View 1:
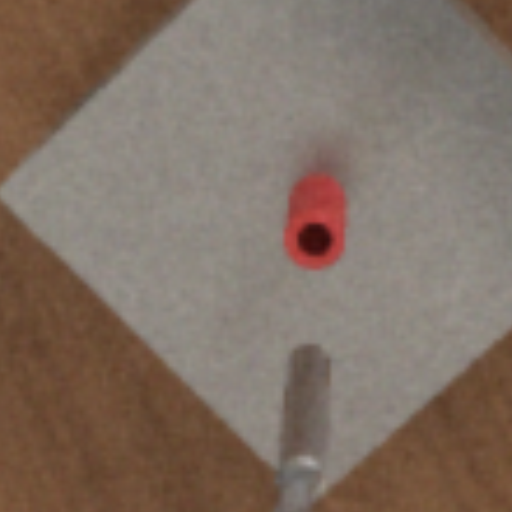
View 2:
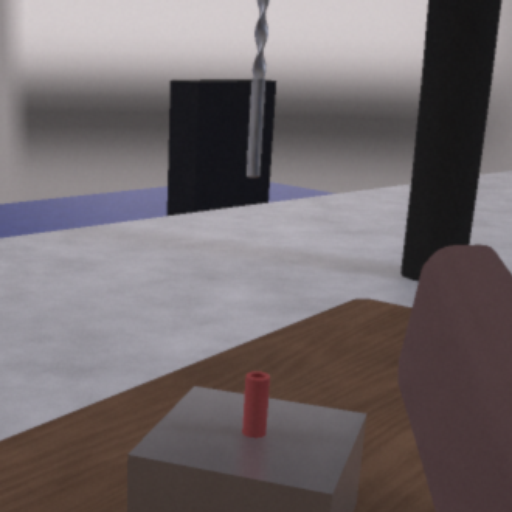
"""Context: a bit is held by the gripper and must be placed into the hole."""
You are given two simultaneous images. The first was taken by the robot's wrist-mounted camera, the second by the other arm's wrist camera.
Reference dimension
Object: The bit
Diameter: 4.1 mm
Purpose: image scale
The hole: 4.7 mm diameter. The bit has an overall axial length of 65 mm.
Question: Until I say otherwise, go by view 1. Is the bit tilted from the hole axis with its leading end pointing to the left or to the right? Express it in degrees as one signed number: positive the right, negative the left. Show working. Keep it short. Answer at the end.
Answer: Leading end at (309, 362)
30 mm back along its center line: (300, 487)
If it were straight, that would be at (300, 487)
The difference has a component of 0.0 px to the right
At about 12.57 px/mm, that's 0.0 / 12.57 = 0.0 mm
Its back end leans asin(0.0 / 30) = 0° that way
=> 0
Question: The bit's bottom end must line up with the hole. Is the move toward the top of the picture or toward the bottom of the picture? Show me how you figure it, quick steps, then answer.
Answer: Leading end at (309, 362), hole at (314, 240)
Gap along the axis ≈ 66.0 mm
Pushed straight in, it lands at (320, 196)
Its miss has a component of 44.3 px toward the top of the picture
Scale that way ≈ 7.3 px/mm
Offset = 44.3 / 7.3 = 6.1 mm
=> down
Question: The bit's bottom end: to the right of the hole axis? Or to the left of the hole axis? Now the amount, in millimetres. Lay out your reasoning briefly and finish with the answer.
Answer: Leading end at (309, 362), hole at (314, 240)
Gap along the axis ≈ 66.0 mm
Pushed straight in, it lands at (320, 196)
Its miss has a component of 5.8 px to the right
Scale that way ≈ 7.54 px/mm
Offset = 5.8 / 7.54 = 0.8 mm
=> 0.8 mm right
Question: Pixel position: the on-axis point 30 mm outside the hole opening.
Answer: (309, 308)
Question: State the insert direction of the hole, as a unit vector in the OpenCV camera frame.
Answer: [0.04, -0.21, 0.98]
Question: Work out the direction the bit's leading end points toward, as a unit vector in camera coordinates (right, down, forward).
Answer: [0.04, -0.21, 0.98]
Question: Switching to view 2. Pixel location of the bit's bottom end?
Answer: (252, 176)
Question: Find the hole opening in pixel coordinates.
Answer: (257, 375)
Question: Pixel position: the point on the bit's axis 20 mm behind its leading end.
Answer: (256, 109)
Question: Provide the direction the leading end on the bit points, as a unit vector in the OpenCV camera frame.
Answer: [-0.02, 0.94, 0.35]
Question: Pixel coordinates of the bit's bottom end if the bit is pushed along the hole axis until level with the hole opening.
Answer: (241, 376)
